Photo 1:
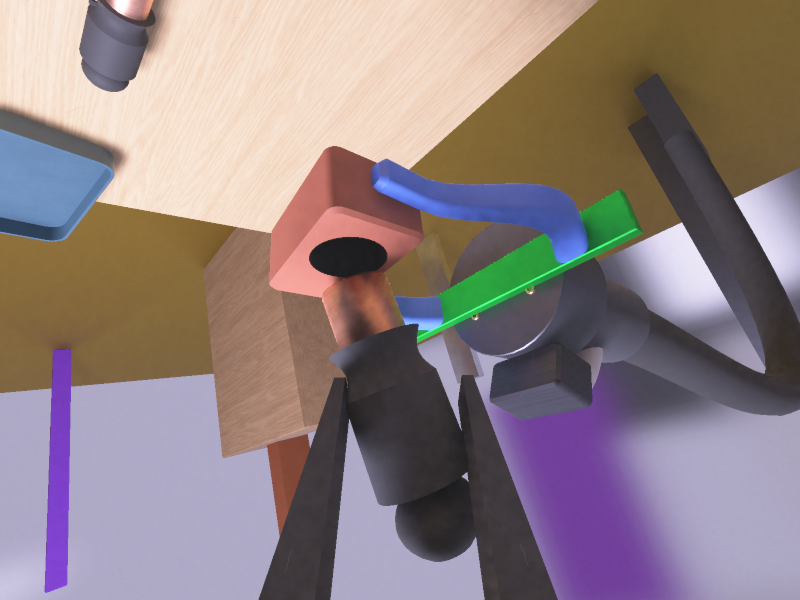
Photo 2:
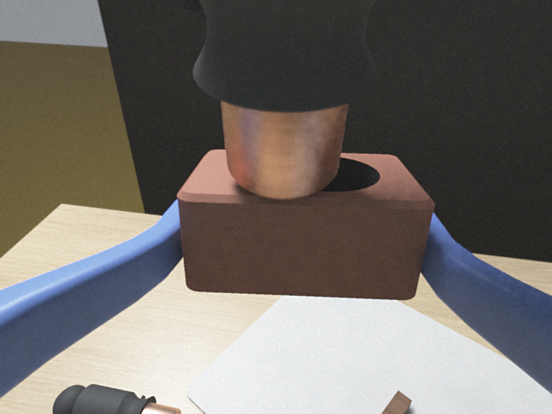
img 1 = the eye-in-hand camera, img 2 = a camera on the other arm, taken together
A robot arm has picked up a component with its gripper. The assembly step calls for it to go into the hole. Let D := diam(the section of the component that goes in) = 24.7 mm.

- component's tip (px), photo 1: (353, 285)
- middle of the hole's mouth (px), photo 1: (348, 258)
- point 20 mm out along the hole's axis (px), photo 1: (352, 313)
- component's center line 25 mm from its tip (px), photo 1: (377, 349)
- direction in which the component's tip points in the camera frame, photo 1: [-0.36, -0.91, 0.22]
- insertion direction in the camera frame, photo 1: [-0.11, -0.90, 0.42]
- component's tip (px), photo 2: (282, 164)
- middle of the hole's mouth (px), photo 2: (324, 171)
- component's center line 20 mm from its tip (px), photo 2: (284, 78)
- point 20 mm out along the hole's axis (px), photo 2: (331, 85)
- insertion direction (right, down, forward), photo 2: [-0.02, 0.91, 0.42]
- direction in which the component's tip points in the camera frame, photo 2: [-0.01, 0.73, 0.68]
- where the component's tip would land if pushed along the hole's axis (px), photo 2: (282, 180)
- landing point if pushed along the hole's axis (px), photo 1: (353, 276)
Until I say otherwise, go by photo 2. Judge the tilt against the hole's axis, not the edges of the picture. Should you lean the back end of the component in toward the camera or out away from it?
away
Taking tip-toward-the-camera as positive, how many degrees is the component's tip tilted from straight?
-18 degrees
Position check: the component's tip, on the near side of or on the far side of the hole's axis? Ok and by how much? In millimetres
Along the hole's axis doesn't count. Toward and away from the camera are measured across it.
7.7 mm to the near side
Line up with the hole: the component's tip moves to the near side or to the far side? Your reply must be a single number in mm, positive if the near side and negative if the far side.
-7.7
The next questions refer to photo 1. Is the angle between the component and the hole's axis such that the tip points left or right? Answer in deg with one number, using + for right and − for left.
-16
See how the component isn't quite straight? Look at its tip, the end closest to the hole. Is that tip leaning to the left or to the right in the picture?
Left
